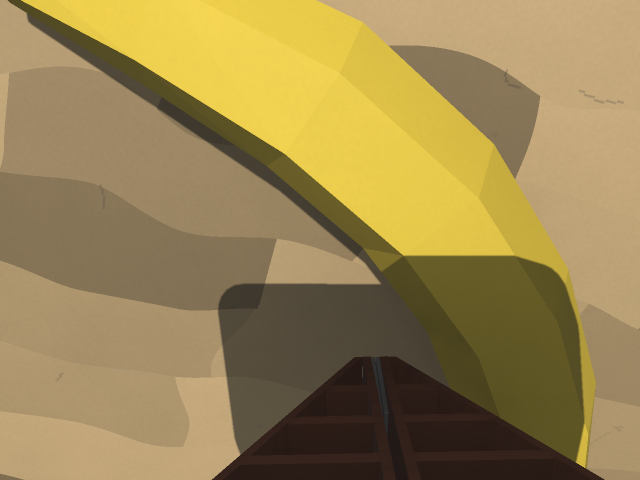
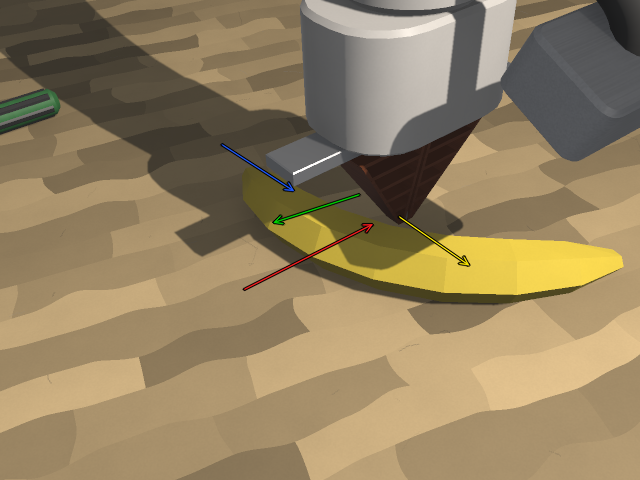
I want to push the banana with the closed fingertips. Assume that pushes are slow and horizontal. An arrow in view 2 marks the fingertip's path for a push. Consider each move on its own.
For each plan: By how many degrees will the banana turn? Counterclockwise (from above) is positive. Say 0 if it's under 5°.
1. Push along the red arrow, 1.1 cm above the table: -21
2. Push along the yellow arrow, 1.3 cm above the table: -8
